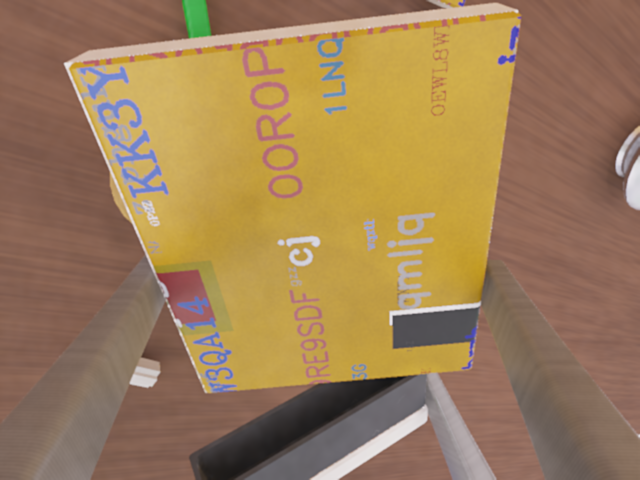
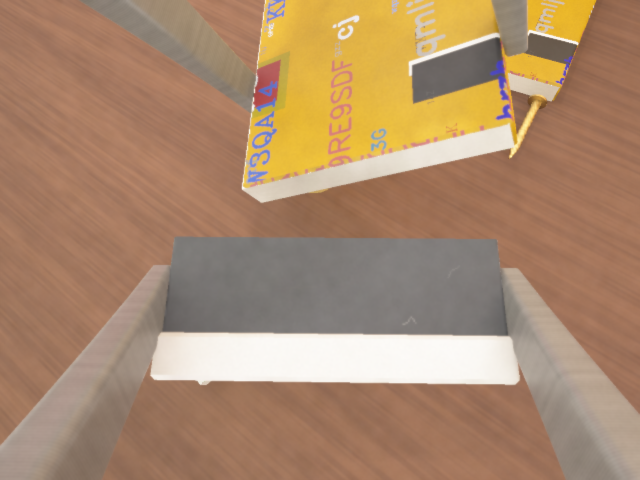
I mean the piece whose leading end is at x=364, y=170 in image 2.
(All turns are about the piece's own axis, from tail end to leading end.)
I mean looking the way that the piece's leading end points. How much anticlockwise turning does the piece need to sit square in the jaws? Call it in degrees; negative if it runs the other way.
-2
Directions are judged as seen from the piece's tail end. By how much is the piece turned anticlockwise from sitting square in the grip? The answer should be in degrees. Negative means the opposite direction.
2
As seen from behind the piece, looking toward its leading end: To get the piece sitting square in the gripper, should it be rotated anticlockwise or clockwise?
clockwise
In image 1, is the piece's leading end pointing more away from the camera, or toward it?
away
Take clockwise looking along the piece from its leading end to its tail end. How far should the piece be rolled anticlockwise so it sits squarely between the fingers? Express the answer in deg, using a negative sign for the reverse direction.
2
